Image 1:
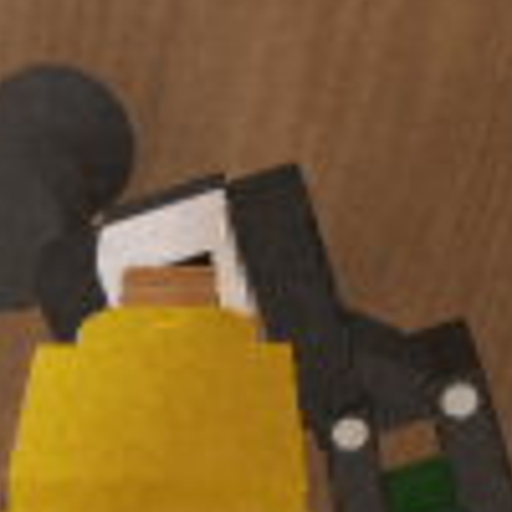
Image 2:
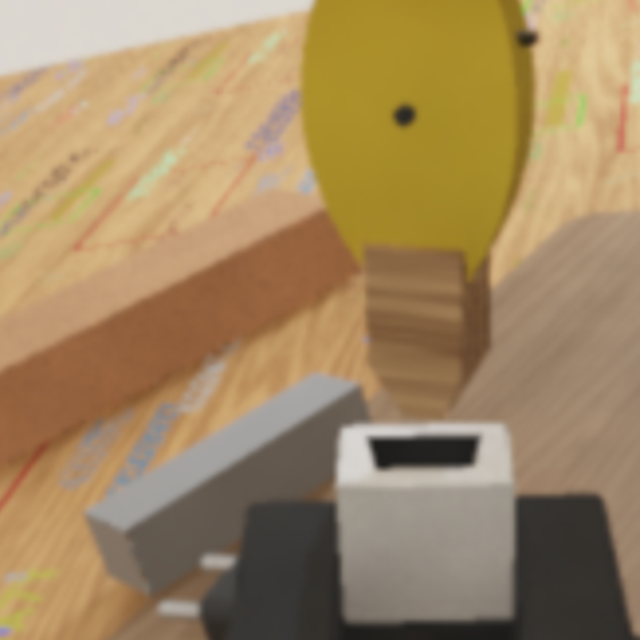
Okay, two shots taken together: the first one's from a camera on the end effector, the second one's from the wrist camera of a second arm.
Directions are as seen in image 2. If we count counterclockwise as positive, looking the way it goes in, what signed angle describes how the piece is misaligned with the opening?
-18°

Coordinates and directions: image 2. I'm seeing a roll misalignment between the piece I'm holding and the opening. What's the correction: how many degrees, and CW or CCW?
18° CCW

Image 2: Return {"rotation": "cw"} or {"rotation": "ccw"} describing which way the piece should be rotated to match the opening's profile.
{"rotation": "ccw"}

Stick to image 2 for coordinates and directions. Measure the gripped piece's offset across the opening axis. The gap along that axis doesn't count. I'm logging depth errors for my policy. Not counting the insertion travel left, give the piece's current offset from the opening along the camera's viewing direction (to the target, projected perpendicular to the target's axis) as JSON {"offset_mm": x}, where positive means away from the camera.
{"offset_mm": 3}

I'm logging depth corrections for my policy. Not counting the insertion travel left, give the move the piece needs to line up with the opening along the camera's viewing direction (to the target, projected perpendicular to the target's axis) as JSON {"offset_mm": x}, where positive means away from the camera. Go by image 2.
{"offset_mm": -3}
